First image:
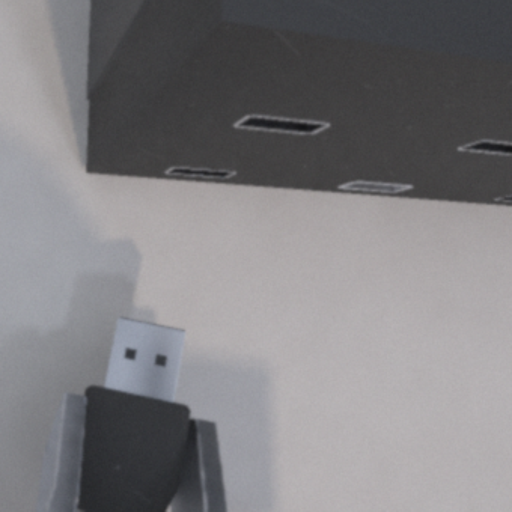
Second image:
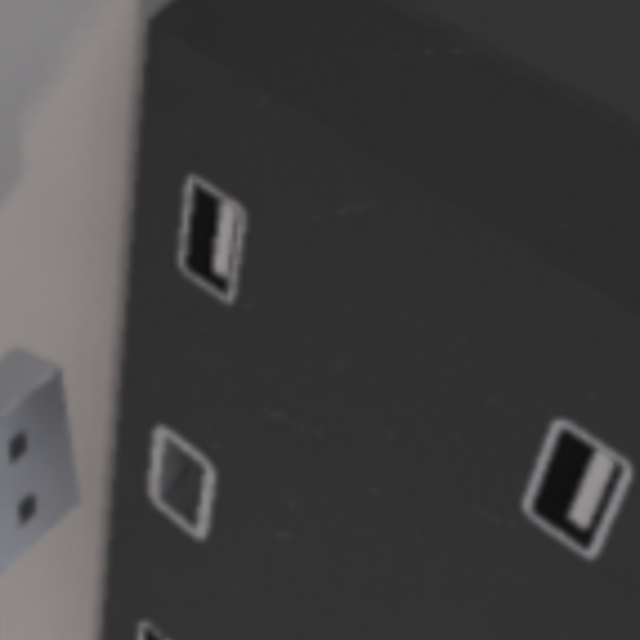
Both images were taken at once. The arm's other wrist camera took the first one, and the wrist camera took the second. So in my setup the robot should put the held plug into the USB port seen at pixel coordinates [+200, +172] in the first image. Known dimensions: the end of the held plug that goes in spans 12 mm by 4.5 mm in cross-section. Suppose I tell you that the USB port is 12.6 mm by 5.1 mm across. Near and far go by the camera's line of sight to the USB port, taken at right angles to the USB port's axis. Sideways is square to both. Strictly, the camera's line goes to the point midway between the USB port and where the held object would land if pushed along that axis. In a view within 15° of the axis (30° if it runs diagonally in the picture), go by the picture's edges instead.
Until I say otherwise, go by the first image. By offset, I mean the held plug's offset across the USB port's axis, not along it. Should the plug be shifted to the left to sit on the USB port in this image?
No
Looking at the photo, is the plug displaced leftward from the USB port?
Yes
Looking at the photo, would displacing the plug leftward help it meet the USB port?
No
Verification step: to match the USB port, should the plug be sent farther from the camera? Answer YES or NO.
YES
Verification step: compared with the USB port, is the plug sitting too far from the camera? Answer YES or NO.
NO
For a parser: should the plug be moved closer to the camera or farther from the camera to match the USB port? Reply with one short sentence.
It should be moved farther from the camera.
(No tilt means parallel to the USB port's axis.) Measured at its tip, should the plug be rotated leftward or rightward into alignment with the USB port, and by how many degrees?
Leftward, 10°
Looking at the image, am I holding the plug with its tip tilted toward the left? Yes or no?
No
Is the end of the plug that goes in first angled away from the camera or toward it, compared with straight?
away
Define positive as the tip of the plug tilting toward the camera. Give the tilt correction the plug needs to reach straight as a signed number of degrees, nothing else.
4
